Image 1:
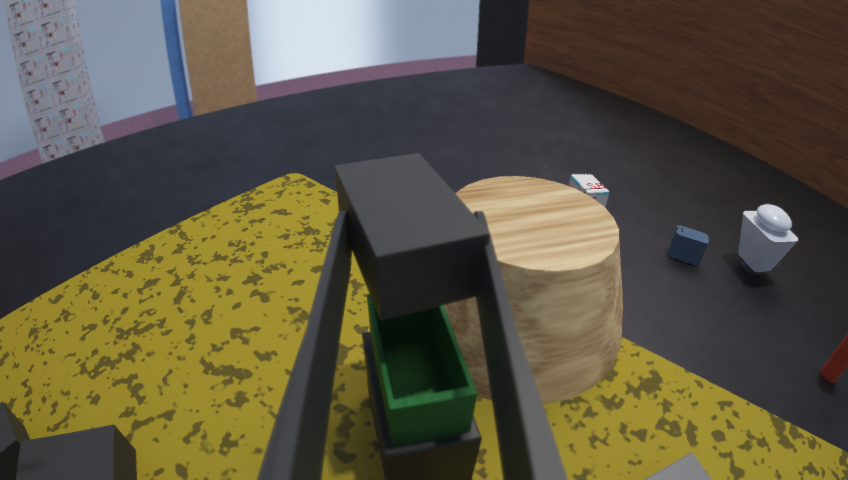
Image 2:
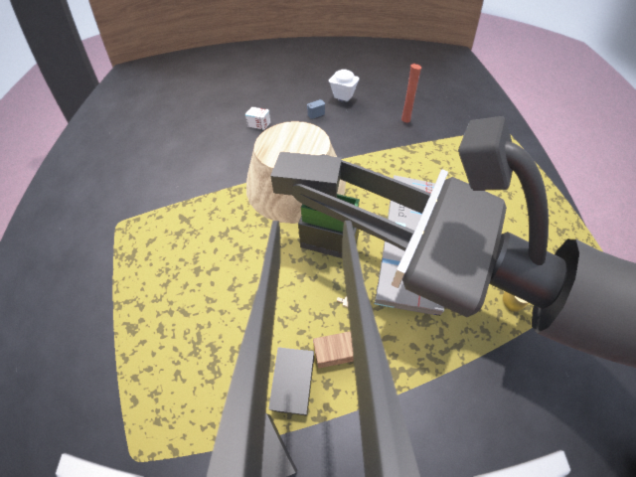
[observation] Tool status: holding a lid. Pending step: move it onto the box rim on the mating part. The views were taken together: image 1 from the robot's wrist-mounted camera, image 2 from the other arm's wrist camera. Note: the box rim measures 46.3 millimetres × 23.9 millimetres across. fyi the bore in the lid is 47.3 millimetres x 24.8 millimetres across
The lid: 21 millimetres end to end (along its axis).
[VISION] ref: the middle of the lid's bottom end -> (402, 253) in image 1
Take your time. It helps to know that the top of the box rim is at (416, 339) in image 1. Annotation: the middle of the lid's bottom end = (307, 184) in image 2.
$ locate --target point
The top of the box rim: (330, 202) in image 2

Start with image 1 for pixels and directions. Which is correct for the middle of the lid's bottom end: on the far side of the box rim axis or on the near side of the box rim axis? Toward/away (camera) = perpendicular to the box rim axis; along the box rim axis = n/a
far side
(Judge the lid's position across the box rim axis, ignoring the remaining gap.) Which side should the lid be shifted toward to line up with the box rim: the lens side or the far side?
the lens side
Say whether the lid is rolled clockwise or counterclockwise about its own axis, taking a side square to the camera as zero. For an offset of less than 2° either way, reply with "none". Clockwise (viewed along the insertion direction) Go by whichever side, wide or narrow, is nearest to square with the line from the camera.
counterclockwise
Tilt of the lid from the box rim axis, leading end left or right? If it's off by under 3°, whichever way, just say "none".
none
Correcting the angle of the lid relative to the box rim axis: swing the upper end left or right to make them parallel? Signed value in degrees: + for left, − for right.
0.0
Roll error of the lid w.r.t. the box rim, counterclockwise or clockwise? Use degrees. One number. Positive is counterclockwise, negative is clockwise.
7.7
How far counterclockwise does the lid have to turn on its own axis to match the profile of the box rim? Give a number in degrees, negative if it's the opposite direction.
-7.7
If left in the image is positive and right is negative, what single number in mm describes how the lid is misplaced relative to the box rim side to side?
+4.0 mm
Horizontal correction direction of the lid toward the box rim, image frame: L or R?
R
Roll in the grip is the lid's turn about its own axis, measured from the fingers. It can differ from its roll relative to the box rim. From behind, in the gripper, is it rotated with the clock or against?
against
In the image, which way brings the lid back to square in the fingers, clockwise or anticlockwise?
clockwise
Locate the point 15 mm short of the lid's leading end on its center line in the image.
(402, 212)
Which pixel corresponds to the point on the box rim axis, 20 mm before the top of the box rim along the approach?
(416, 289)
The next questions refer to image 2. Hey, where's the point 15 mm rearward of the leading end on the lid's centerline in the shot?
(307, 171)
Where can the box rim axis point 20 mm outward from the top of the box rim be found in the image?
(330, 187)
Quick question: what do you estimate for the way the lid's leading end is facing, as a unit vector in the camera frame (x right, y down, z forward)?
[0.01, 0.55, 0.84]
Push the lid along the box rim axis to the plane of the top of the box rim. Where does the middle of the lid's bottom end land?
(308, 197)
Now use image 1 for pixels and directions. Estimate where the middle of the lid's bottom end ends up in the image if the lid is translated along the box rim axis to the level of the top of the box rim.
(403, 295)
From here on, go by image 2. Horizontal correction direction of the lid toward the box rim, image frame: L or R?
R
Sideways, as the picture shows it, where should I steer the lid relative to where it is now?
Further right
